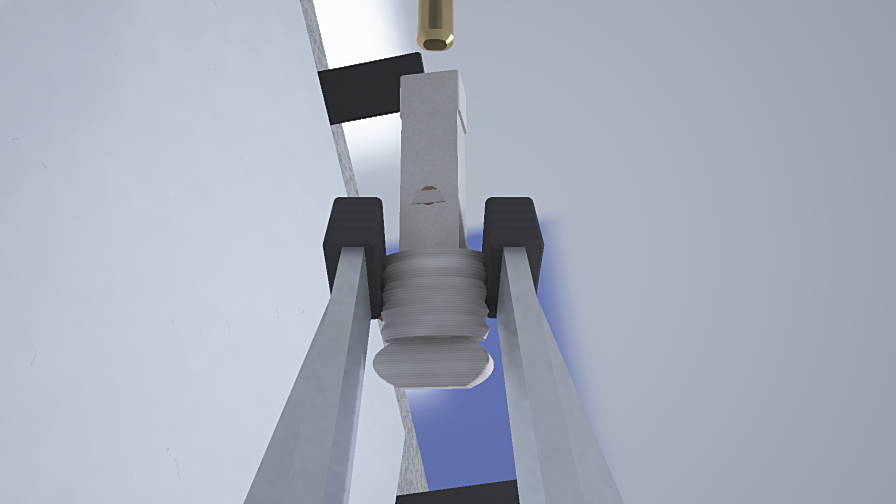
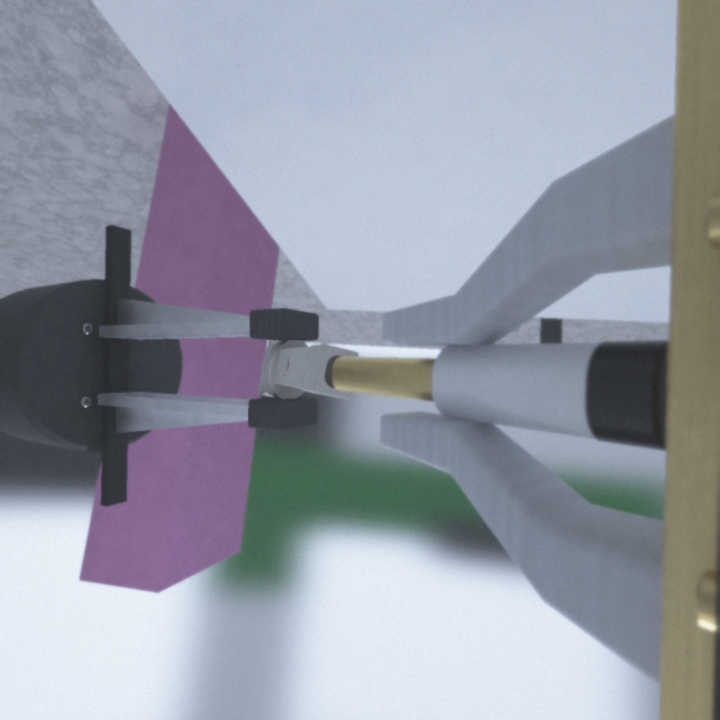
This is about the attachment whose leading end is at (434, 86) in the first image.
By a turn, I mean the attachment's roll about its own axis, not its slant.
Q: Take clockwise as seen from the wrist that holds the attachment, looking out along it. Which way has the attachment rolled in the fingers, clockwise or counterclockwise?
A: counterclockwise
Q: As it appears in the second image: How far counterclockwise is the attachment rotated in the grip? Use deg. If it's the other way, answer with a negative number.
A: -11.4
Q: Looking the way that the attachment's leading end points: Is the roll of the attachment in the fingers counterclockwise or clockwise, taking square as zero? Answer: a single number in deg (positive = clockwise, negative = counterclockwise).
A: -11.4
